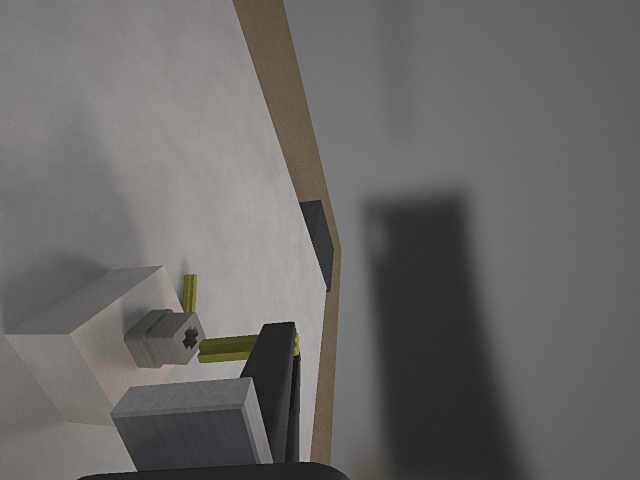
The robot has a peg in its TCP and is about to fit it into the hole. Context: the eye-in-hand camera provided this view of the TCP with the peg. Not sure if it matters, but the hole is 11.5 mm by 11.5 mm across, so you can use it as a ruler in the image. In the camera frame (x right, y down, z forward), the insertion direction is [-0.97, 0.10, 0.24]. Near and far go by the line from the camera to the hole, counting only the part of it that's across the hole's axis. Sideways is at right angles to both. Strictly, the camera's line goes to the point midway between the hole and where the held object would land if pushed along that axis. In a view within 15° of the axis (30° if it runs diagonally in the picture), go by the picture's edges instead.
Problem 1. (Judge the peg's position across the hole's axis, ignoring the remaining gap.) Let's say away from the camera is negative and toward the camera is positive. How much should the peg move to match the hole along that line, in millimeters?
-14.4 mm

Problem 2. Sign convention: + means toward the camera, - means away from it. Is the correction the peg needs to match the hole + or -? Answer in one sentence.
The correction is -.

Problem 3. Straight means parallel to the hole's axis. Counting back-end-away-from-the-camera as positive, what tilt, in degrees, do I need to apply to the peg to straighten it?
-9 degrees

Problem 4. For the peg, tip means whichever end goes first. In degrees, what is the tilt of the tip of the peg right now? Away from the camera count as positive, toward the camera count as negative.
-9°

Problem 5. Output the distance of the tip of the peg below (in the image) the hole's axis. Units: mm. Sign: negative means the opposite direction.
6.4

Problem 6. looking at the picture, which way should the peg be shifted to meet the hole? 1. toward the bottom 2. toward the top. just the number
2

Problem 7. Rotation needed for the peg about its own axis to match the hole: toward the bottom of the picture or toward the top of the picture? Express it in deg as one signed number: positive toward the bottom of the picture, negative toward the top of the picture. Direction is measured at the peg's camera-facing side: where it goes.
3

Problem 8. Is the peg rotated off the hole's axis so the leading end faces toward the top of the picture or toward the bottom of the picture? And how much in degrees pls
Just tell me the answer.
down, 5 degrees

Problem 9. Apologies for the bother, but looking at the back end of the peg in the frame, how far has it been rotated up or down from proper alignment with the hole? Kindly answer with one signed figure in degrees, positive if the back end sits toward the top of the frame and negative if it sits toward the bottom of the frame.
+5°
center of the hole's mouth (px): (190, 337)
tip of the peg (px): (202, 351)
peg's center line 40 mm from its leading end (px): (286, 344)
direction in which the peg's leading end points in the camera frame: [-0.99, 0.11, 0.06]
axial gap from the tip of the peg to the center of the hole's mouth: 18.4 mm
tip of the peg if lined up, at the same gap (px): (221, 337)
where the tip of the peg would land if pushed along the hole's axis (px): (169, 351)
